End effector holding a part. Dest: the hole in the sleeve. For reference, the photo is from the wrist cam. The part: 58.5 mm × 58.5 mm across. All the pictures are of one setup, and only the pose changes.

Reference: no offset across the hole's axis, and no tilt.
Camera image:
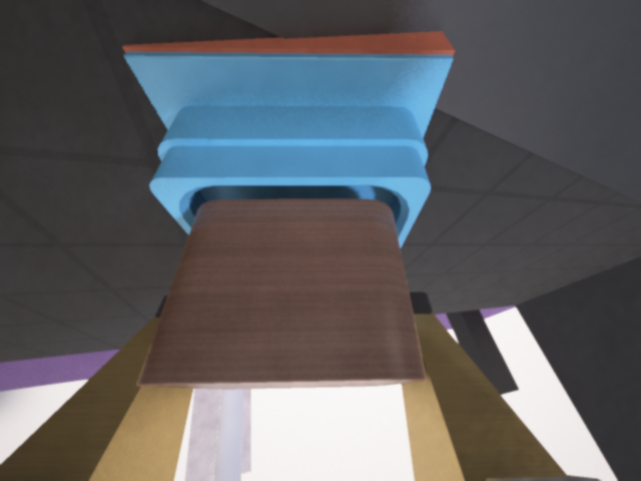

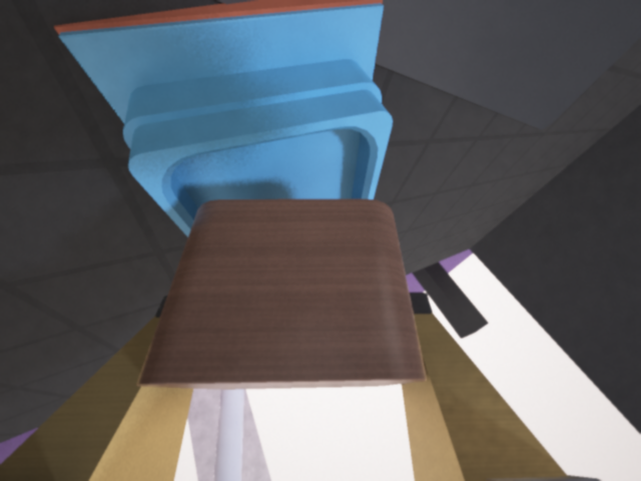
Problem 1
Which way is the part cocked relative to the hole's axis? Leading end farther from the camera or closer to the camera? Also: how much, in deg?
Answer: Farther, 2°

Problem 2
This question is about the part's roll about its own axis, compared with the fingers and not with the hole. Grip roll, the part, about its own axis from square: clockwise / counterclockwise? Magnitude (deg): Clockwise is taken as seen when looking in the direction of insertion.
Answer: 0°

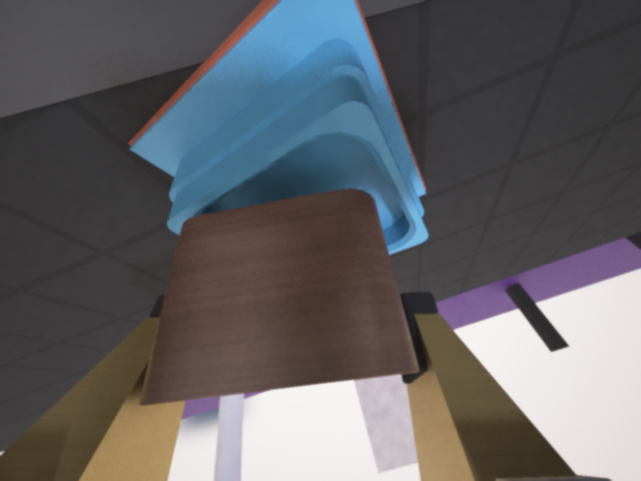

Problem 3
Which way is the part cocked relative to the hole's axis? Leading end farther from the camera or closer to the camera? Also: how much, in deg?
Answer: Closer, 3°

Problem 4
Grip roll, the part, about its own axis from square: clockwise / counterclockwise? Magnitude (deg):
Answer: Counterclockwise, 9°

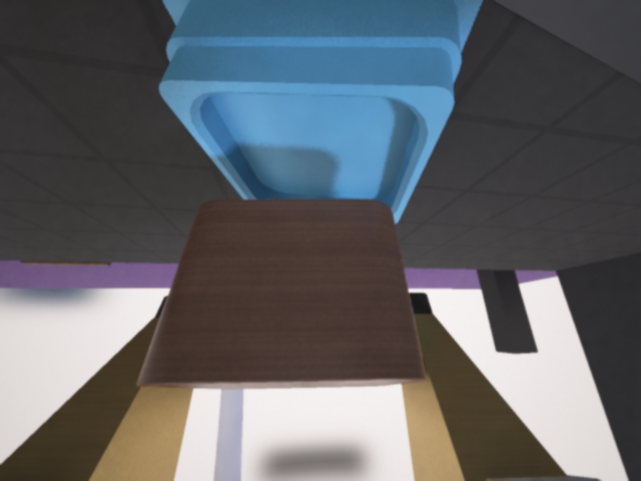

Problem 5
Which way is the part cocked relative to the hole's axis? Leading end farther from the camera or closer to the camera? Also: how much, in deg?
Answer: Farther, 14°

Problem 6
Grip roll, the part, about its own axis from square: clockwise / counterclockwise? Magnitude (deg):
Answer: 0°

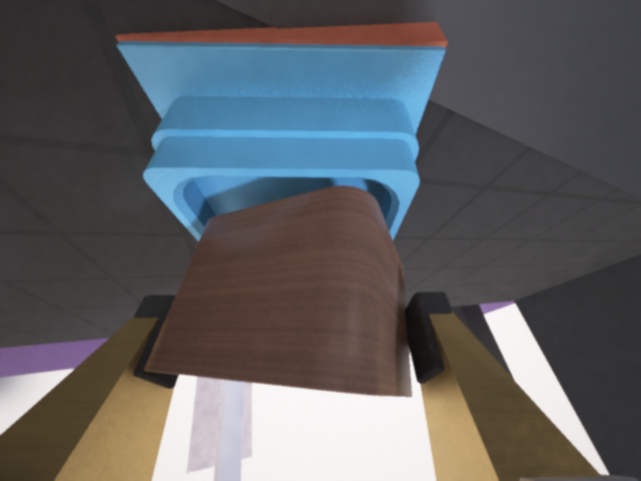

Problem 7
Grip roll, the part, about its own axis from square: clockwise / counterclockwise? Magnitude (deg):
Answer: Counterclockwise, 25°

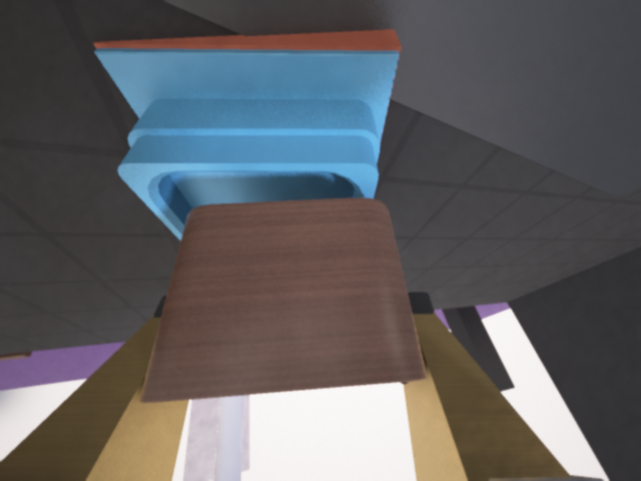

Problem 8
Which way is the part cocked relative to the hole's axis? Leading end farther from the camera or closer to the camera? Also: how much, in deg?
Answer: Closer, 3°

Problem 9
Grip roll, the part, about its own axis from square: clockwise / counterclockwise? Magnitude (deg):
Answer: 0°

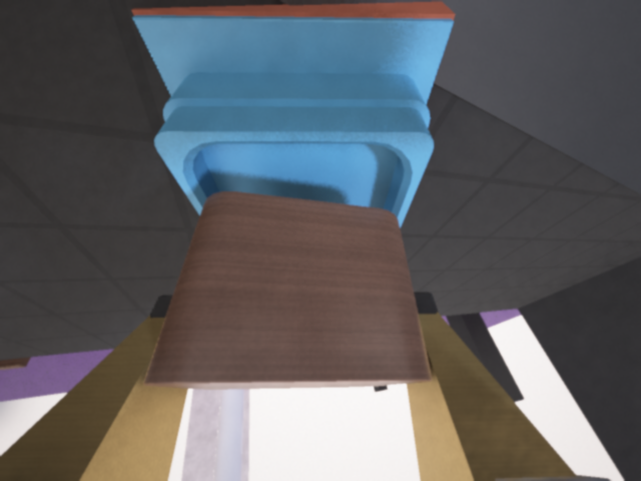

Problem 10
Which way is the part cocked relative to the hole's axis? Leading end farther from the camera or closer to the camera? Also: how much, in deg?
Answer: Closer, 2°

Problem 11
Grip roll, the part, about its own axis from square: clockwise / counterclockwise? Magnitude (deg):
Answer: Clockwise, 10°

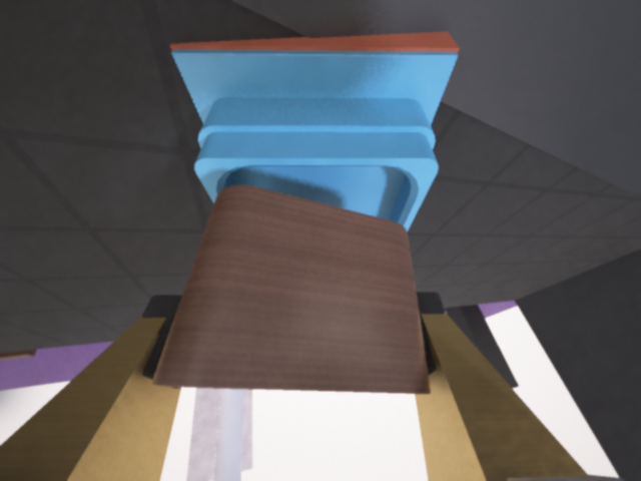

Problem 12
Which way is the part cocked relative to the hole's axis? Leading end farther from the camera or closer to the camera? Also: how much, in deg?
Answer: Closer, 3°

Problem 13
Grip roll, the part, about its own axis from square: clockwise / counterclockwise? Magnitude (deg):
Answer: Clockwise, 18°
